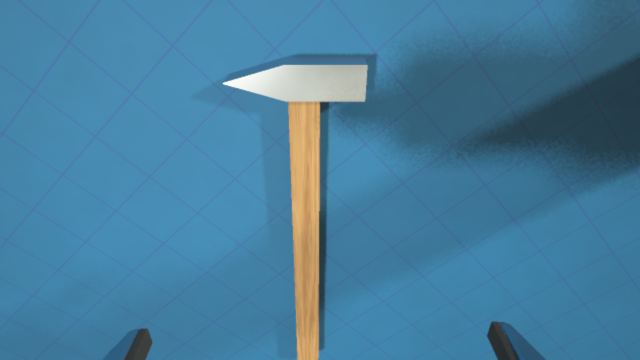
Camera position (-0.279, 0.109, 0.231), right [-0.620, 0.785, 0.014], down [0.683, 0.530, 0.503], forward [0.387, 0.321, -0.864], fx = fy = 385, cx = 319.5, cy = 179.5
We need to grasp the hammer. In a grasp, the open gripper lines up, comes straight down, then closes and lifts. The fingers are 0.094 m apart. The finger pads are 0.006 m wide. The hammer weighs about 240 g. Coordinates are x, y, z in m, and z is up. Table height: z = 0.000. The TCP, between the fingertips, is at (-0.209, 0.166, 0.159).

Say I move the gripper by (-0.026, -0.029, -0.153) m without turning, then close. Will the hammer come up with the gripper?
No

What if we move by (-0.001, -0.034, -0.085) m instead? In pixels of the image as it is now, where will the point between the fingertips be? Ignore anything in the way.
(256, 136)

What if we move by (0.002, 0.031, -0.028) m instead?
(381, 304)

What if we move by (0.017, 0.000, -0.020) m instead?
(288, 306)

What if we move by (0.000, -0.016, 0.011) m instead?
(269, 345)
